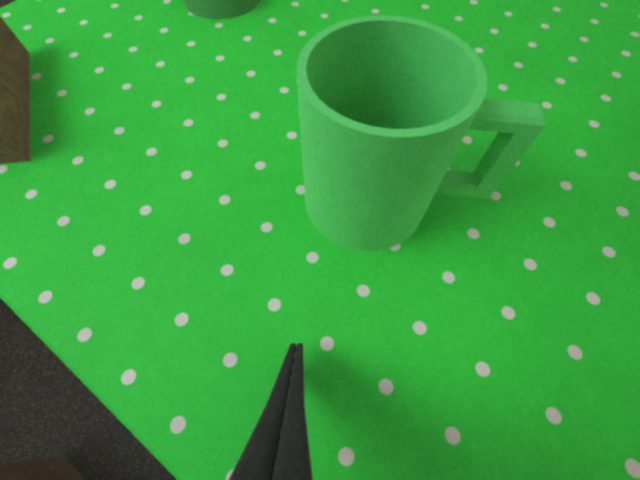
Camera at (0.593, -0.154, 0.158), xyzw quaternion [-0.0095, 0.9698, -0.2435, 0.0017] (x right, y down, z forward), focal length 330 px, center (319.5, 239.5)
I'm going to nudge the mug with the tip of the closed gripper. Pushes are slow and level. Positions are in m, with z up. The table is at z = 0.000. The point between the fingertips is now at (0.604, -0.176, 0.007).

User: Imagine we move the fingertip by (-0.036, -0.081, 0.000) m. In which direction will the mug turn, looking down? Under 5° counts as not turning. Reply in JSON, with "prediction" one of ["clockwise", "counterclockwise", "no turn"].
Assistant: {"prediction": "no turn"}

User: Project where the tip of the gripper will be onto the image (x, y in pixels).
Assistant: (369, 205)

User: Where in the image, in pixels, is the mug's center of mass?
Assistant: (385, 157)

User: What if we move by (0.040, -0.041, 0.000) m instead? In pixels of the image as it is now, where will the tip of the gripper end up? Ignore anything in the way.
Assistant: (221, 269)
